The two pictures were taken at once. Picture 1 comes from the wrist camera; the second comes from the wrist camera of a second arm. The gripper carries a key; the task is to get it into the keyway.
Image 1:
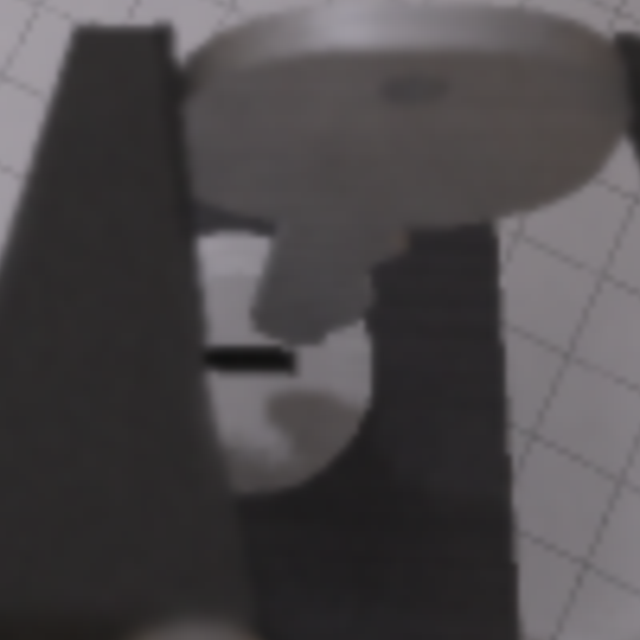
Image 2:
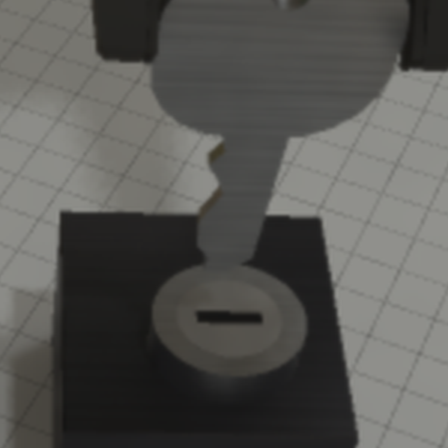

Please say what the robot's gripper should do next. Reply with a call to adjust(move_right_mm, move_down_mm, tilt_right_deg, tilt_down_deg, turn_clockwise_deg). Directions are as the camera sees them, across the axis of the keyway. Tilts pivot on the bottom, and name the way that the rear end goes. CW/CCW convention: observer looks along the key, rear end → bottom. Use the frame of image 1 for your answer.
adjust(-3.7, 0.4, 0, 9, 0)
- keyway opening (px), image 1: [241, 359]
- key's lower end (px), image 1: [303, 333]
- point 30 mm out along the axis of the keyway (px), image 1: [292, 292]
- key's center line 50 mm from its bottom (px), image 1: [418, 51]
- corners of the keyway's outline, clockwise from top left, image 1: [185, 343], [296, 347], [297, 376], [185, 371]
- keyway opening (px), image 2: [229, 317]
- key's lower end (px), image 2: [214, 265]
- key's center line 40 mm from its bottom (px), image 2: [275, 43]
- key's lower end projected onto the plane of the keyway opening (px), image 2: [203, 320]
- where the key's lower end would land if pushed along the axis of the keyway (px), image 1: [284, 354]
